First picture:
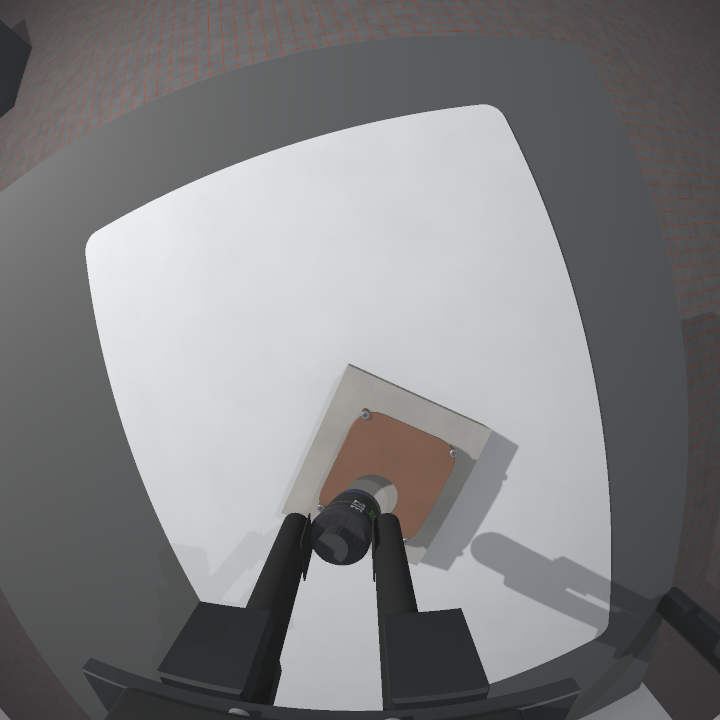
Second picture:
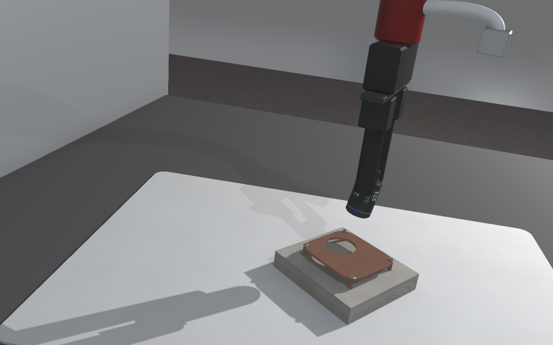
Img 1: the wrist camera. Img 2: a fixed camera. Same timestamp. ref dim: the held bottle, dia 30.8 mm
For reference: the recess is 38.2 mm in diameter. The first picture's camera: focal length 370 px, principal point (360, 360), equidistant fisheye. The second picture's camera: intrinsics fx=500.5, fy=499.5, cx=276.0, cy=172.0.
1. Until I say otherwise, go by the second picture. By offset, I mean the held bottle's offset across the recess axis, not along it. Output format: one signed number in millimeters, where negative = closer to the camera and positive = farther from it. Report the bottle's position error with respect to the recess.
7.5
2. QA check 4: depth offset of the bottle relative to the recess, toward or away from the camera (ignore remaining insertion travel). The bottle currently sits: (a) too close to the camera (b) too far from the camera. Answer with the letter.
b
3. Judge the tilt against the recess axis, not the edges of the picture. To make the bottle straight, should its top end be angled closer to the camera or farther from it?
It should be angled closer to the camera.
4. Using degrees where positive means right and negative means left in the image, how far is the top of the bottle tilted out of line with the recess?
10.5°
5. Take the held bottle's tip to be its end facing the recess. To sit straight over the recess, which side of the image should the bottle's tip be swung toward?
Right
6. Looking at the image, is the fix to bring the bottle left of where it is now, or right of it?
The fix is to bring it left.
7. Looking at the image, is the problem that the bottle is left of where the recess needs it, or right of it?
It's right of it.
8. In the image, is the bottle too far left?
No
